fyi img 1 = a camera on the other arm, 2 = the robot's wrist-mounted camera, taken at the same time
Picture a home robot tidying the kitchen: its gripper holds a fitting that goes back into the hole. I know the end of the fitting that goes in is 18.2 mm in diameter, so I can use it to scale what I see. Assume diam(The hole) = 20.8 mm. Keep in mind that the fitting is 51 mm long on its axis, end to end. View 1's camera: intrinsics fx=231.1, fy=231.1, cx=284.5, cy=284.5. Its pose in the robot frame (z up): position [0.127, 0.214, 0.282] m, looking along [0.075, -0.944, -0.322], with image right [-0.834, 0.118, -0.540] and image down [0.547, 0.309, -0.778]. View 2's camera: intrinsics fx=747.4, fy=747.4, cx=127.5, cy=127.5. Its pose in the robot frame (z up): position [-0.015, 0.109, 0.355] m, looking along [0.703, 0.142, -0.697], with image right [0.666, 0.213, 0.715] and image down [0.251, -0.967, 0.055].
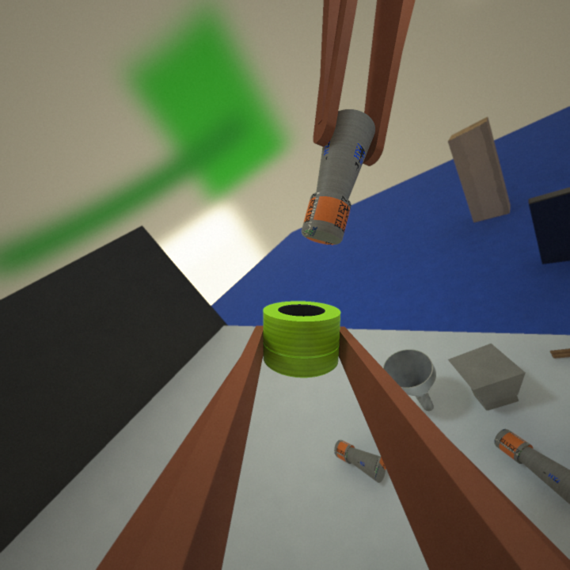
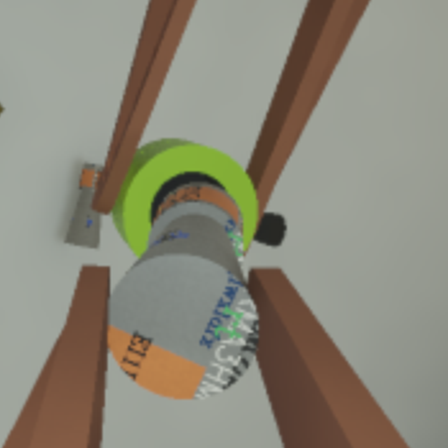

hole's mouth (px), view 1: (301, 309)
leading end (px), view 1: (321, 237)
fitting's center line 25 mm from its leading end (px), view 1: (335, 184)
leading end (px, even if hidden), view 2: (199, 223)
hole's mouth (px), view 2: (191, 213)
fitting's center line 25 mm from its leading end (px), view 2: (192, 264)
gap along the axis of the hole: 33 mm
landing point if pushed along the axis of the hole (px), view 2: (165, 199)
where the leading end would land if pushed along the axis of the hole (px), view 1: (318, 310)
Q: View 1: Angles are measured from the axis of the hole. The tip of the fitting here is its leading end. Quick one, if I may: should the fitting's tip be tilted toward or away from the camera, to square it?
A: Away
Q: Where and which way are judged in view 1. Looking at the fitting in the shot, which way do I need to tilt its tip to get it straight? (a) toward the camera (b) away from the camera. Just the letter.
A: b
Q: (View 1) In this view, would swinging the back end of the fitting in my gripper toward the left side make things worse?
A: No
